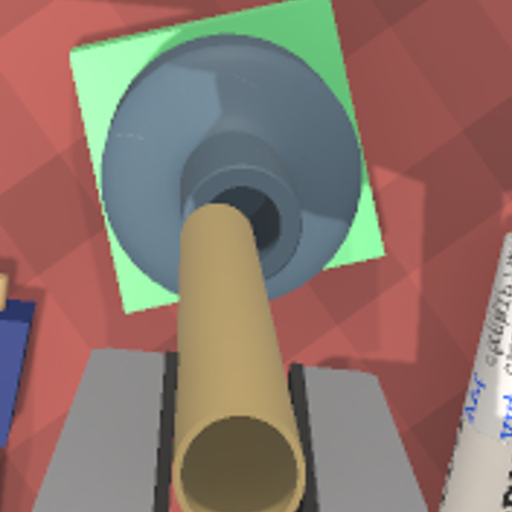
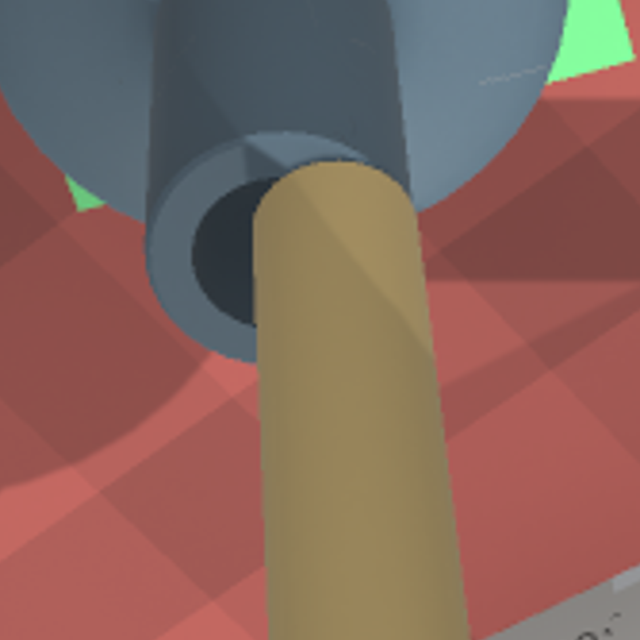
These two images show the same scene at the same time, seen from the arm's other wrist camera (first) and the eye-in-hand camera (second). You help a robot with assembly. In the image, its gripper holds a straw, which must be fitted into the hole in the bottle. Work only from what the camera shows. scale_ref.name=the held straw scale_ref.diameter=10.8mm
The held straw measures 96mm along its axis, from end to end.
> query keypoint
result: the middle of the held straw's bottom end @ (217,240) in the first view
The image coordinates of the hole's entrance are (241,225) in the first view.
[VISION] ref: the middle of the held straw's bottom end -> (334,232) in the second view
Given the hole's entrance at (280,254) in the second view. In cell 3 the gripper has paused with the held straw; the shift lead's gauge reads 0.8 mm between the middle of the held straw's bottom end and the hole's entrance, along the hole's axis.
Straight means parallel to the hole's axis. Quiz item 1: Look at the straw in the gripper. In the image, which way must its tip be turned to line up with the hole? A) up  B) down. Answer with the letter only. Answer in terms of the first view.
A

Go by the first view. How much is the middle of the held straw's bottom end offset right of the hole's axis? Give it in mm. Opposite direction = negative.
-3.7

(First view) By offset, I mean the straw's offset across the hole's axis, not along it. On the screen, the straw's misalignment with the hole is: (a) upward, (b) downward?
(b) downward

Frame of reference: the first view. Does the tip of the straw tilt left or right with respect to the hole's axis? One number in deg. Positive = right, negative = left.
1
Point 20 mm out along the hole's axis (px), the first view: (248,259)
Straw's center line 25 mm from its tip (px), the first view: (220,278)
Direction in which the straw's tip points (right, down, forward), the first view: [-0.03, 0.03, 1.00]
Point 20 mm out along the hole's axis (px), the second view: (285,428)
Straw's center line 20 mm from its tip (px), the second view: (350,415)
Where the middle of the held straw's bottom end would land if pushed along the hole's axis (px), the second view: (334,225)
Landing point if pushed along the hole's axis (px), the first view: (216,238)
